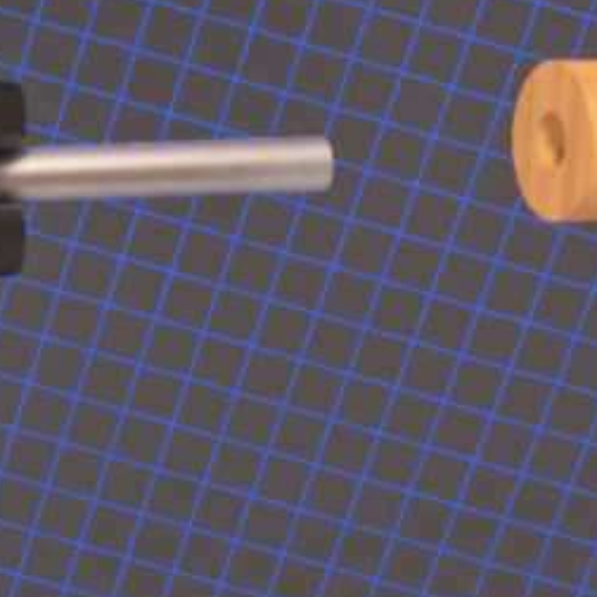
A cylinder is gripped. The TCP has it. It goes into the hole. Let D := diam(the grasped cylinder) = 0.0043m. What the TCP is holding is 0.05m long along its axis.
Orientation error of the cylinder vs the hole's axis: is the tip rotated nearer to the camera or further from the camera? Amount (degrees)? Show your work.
Tip at [322, 163]
20 mm back along its center line: [68, 173]
If it were straight, that would be at [68, 166]
The difference has a component of 0.1 px further from the camera
At about 2.96 px/mm, that's 0.1 / 2.96 = 0.0 mm
Its tail end leans asin(0.0 / 20) = 0° that way
So: 0°

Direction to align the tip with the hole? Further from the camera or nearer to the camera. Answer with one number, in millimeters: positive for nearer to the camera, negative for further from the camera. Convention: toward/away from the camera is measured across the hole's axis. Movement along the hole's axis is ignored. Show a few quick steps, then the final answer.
Tip at [322, 163], hole at [550, 140]
Gap along the axis ≈ 18.4 mm
Pushed straight in, it lands at [547, 160]
Its miss has a component of 3.0 px further from the camera
Scale that way ≈ 6.32 px/mm
Offset = 3.0 / 6.32 = 0.5 mm
So: 0.5
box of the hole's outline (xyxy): [536, 111, 565, 170]
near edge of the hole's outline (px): [565, 140]
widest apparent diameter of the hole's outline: 58 px
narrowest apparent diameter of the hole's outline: 29 px
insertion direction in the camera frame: [0.99, -0.01, 0.13]
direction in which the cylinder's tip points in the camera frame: [0.99, -0.04, 0.12]
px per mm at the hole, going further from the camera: 6.3
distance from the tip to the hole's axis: 1.6 mm
